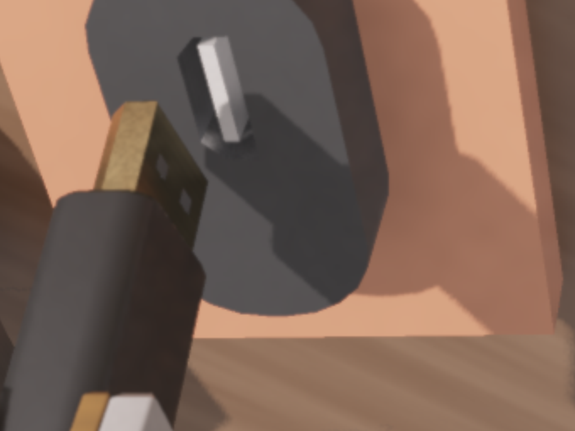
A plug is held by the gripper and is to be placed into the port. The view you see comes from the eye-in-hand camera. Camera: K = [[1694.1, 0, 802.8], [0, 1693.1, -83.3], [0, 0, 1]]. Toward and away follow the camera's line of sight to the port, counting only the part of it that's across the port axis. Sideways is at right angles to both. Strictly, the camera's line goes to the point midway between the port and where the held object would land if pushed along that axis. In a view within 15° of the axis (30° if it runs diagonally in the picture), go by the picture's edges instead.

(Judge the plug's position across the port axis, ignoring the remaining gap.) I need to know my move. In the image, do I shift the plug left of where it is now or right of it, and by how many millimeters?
Right of it, 3 mm
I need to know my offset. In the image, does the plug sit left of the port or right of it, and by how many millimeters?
Left of it, 3 mm
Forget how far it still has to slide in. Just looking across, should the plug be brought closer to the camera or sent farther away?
closer
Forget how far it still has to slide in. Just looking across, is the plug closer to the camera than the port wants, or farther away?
farther away
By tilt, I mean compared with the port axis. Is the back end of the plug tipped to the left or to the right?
right
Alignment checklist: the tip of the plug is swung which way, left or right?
left
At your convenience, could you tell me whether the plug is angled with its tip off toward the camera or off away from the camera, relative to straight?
Toward
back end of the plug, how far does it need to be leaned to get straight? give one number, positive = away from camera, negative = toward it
-16°
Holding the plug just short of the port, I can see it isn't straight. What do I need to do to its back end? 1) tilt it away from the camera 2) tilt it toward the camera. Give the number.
2
